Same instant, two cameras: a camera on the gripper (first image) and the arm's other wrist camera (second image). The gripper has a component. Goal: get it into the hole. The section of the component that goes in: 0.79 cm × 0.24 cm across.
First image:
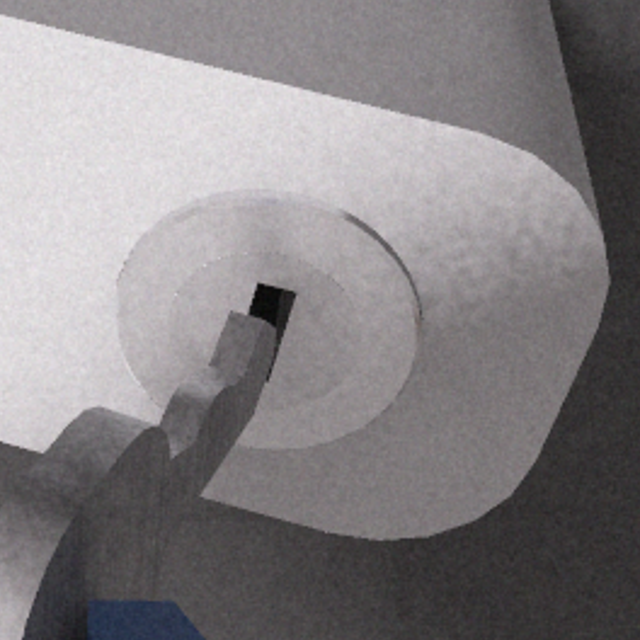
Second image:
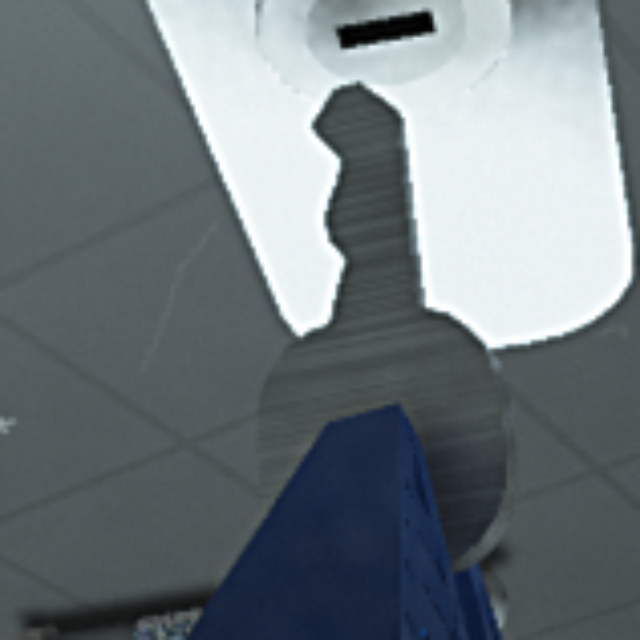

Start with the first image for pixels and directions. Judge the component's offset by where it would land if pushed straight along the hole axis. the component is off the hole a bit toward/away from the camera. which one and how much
toward, 3 mm
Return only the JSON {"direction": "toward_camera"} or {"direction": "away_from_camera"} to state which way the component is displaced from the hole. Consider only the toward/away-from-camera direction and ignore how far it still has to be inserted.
{"direction": "toward_camera"}
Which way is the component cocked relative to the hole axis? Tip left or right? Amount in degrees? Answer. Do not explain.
Right, 15°
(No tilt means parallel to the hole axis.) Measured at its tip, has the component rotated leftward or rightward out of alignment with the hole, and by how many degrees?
Rightward, 15°
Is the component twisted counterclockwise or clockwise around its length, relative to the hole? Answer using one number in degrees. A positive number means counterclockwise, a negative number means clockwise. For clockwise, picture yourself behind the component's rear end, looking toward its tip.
9
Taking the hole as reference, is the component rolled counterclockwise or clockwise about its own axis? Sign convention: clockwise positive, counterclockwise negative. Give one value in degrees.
-9
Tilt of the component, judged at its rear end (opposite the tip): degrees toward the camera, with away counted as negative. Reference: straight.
3°
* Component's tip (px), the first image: (258, 339)
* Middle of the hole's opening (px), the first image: (263, 333)
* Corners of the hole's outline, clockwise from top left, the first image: (257, 281), (297, 292), (268, 382), (230, 372)
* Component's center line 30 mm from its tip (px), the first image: (56, 621)
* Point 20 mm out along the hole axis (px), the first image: (236, 523)
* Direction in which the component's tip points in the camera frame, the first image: [0.47, -0.39, 0.79]
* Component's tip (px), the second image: (351, 90)
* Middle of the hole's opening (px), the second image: (385, 29)
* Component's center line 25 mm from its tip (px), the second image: (380, 391)
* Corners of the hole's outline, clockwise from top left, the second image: (334, 26), (431, 8), (437, 32), (341, 50)
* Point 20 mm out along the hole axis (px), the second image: (401, 216)
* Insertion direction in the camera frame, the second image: [-0.05, -0.66, 0.75]
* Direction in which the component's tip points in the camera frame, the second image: [-0.09, -0.84, 0.54]
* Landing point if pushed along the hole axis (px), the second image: (348, 42)
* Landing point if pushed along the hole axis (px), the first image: (264, 293)
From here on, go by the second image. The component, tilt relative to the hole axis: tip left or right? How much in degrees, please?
Left, 2°
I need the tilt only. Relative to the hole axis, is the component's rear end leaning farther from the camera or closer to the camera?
Farther
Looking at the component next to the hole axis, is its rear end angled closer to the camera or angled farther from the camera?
Farther
